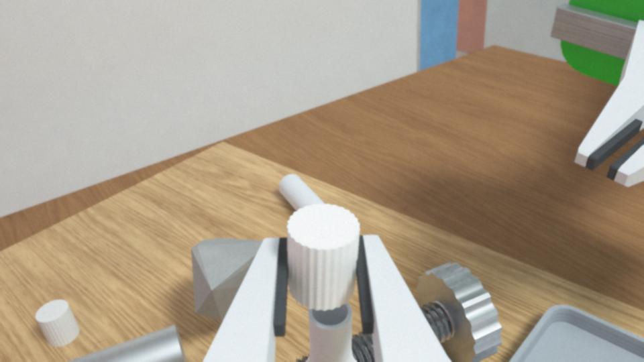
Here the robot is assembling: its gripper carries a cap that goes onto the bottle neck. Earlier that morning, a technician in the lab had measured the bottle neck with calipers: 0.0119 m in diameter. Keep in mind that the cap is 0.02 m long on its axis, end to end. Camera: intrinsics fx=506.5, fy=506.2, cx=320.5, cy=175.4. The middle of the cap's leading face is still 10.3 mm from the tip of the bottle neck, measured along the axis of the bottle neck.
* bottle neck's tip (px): [330, 311]
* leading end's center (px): [321, 284]
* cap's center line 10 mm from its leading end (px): [322, 255]
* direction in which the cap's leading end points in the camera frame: [-0.02, 0.84, 0.55]
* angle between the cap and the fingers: 90 deg
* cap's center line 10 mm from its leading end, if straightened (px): [320, 255]
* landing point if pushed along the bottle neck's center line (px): [322, 312]
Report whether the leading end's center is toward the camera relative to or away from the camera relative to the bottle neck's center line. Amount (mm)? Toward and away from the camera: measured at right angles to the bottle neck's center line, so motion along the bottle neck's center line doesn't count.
0.3 mm toward
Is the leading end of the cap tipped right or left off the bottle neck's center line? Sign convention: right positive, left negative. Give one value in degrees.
-2
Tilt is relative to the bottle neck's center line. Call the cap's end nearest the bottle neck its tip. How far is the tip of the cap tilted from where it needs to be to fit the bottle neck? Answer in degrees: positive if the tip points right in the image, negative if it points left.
-2°
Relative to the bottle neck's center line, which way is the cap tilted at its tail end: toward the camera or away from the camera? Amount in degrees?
0 deg
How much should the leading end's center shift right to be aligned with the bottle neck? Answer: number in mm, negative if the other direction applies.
2.1
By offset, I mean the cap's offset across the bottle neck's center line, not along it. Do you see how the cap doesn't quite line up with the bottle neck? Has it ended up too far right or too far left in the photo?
It's ended up too far left.
